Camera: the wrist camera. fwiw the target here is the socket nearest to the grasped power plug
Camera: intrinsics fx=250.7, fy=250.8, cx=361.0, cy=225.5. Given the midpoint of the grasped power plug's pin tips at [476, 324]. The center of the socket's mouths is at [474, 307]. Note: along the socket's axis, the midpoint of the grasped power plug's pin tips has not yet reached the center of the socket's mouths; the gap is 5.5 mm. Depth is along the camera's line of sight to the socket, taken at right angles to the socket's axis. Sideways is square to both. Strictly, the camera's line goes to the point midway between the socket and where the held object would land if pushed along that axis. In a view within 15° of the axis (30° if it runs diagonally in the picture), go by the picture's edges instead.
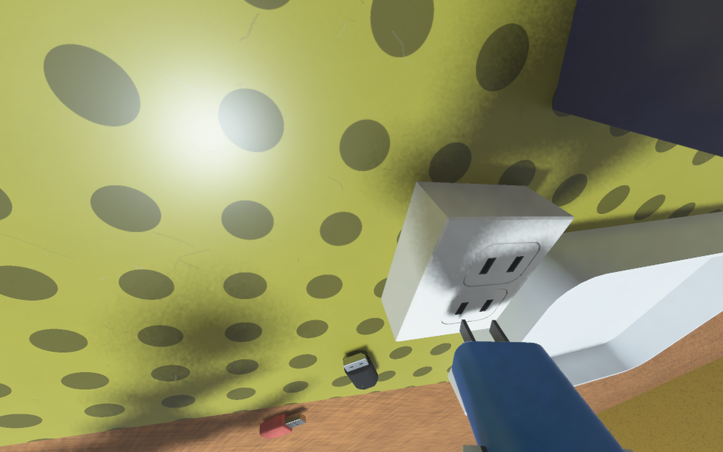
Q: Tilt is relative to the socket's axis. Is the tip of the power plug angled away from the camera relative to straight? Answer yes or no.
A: yes
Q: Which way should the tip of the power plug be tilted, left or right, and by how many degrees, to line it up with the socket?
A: Left, 3 degrees
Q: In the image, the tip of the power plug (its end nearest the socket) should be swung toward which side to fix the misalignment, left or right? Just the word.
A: left
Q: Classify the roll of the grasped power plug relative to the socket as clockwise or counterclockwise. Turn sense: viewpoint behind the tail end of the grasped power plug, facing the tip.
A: counterclockwise
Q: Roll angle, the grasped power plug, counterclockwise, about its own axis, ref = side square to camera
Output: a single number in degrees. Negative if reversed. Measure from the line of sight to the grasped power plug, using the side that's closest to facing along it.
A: -31
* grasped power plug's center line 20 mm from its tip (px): [499, 366]
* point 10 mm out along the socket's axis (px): [488, 328]
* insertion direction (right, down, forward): [-0.22, -0.59, 0.78]
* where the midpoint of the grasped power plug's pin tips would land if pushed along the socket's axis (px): [469, 313]
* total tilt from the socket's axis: 21°
